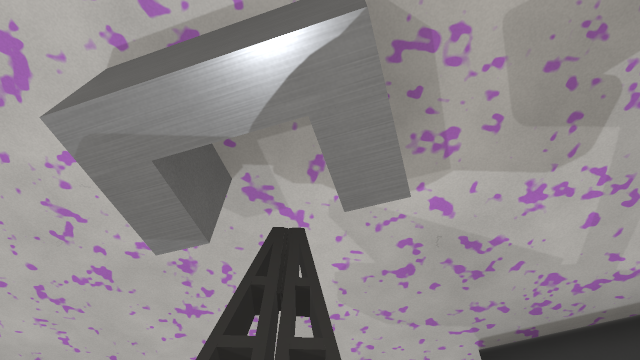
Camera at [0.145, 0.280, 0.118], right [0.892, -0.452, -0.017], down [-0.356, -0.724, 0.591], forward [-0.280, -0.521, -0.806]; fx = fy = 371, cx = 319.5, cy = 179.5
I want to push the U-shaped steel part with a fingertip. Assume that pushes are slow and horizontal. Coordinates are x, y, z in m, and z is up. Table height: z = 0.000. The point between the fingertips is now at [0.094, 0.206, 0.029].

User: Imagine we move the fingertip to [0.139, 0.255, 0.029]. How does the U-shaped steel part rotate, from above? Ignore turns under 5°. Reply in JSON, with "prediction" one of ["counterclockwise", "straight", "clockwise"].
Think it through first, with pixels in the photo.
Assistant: The push goes from [288, 236] to [356, 41].
In the photo, it goes mostly up.
The center of mass is at [241, 114]. Projected to the push's height, it's at [233, 133].
The push's line passes right of the center of mass.
Pushing up, right of the center of mass, turns it counterclockwise.
Answer: {"prediction": "counterclockwise"}
